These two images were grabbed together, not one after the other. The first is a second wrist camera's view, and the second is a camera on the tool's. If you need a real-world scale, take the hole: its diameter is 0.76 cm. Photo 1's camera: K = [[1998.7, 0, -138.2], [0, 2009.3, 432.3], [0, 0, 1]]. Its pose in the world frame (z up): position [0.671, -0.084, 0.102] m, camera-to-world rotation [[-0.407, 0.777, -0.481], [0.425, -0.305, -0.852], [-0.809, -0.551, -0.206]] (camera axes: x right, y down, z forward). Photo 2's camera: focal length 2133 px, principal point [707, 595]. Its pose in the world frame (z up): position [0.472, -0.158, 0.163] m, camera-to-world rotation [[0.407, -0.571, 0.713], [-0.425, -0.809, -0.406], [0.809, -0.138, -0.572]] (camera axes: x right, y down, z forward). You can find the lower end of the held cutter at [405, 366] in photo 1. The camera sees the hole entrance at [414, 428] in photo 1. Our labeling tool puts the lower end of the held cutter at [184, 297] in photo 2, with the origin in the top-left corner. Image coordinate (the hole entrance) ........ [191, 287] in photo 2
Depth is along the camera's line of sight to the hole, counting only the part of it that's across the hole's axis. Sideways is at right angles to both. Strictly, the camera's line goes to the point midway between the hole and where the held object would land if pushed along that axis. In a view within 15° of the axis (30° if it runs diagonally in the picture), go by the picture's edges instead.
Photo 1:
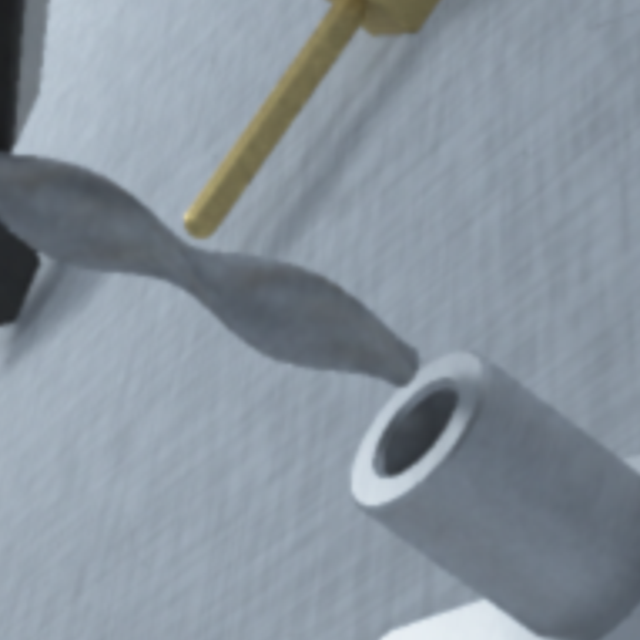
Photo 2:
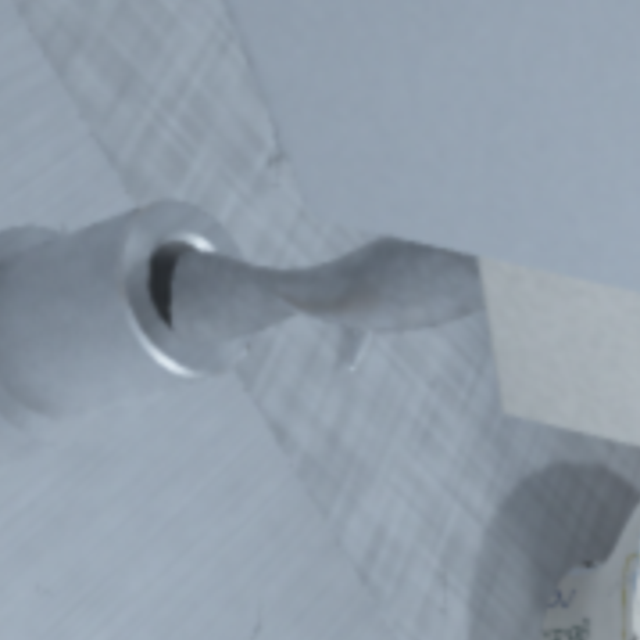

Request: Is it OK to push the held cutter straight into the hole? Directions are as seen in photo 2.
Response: Not yet. Swing the held cutter's tail end 11° up in the image and 8° toward the camera, pivoting on its leading end. Shift the held cutter 0.5 mm up in the image and 3.6 mm away from the camera. Then guide it straight in.
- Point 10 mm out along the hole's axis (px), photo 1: [308, 349]
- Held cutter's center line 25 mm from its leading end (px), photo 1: [90, 222]
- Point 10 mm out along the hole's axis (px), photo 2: [282, 258]
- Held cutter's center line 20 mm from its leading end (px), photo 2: [413, 281]
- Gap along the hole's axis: 2.6 mm
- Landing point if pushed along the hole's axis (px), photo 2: [160, 305]
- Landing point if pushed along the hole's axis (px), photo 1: [432, 387]
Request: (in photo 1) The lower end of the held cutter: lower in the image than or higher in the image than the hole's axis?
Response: Higher
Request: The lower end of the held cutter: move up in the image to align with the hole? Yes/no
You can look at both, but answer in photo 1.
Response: No
